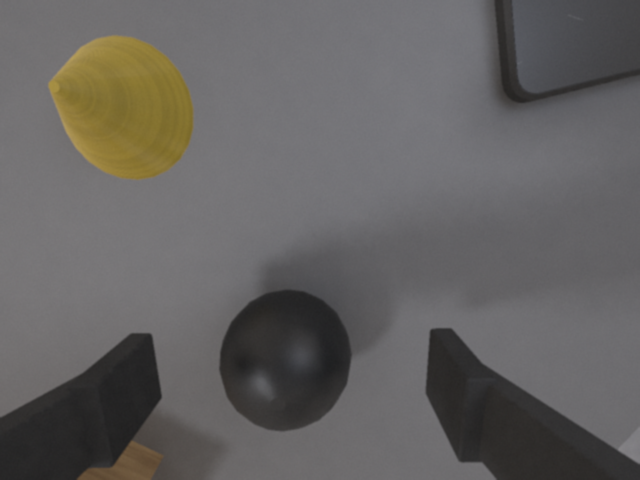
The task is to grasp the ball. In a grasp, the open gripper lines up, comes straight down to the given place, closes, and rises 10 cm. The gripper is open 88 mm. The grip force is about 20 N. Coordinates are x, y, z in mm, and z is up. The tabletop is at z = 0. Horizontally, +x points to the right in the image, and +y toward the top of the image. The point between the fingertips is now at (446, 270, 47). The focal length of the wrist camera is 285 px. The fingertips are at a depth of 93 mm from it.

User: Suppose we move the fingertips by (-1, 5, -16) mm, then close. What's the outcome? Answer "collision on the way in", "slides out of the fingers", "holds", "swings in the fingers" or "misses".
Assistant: holds
